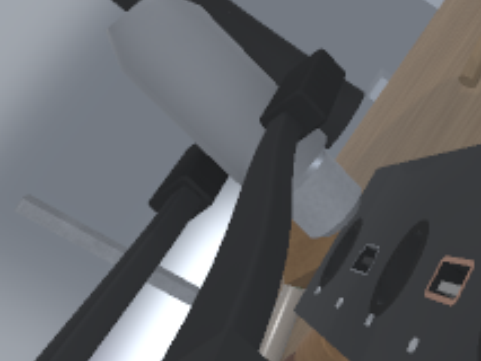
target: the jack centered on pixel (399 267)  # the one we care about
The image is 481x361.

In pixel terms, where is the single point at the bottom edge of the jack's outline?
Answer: [378, 304]

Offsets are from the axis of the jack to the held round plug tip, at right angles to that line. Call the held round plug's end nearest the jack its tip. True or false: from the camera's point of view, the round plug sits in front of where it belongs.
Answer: False

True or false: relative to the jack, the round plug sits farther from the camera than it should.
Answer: True

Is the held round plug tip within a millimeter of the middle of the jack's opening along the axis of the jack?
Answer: No

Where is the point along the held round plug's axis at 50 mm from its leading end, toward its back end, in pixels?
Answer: [148, 25]

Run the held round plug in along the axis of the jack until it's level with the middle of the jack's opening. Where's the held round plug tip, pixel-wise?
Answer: [384, 242]

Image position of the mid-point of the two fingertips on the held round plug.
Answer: [265, 113]

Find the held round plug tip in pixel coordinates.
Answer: [341, 217]

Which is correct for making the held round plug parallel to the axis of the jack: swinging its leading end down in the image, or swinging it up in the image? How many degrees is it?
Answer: Up, 13 degrees

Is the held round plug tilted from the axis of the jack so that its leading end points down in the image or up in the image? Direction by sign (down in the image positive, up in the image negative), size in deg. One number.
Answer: 13

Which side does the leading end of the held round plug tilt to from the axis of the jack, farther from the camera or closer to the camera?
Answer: Farther

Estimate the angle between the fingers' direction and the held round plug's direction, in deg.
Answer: 90 degrees
